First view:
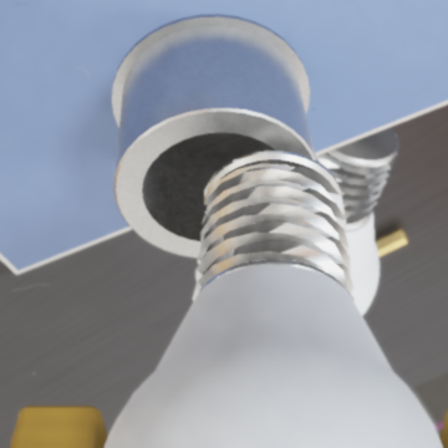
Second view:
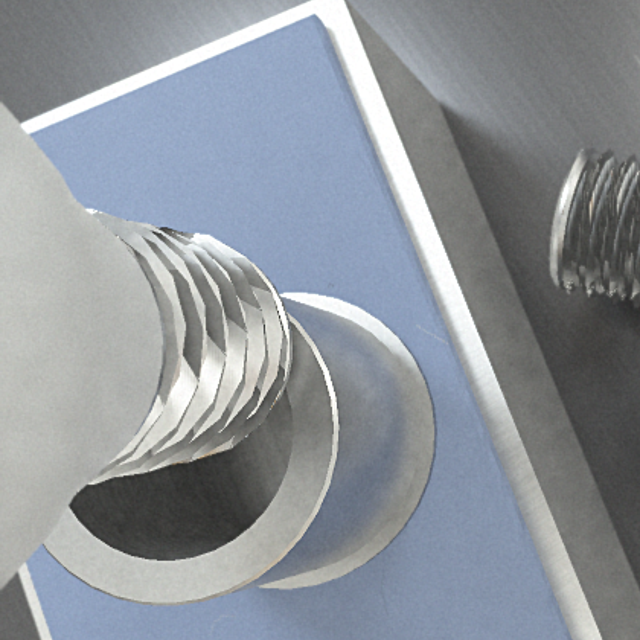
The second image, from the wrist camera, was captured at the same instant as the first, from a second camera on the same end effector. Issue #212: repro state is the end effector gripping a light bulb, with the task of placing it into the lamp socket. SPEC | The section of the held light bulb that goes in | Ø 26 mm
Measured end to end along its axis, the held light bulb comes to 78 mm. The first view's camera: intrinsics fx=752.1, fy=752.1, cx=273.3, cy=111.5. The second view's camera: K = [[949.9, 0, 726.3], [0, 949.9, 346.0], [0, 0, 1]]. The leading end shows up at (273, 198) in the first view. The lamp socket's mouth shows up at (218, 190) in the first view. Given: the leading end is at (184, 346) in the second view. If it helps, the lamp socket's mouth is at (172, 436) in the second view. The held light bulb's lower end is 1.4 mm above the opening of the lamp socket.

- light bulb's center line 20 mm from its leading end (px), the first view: (273, 286)
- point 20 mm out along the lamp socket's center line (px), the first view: (224, 276)
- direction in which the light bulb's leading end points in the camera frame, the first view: [0.00, -0.63, 0.77]
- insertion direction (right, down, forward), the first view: [-0.11, -0.61, 0.79]
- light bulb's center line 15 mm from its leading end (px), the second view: (96, 346)
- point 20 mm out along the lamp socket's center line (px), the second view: (40, 434)
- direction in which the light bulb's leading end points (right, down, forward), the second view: [0.00, 0.00, 1.00]
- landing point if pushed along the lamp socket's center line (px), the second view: (192, 347)
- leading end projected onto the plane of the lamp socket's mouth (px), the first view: (272, 193)

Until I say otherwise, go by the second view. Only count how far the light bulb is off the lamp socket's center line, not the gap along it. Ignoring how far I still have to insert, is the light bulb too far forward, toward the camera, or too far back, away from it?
It's too far forward.

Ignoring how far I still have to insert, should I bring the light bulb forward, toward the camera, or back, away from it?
I should bring it back.

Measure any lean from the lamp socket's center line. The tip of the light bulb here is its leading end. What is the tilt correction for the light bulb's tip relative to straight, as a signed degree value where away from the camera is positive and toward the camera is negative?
-2°

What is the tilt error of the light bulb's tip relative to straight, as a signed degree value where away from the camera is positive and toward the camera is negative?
+2°

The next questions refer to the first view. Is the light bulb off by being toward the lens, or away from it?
Away from the lens, 2 mm.

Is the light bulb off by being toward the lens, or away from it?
Away from the lens, 2 mm.

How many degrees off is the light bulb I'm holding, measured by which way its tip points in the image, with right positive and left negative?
6°
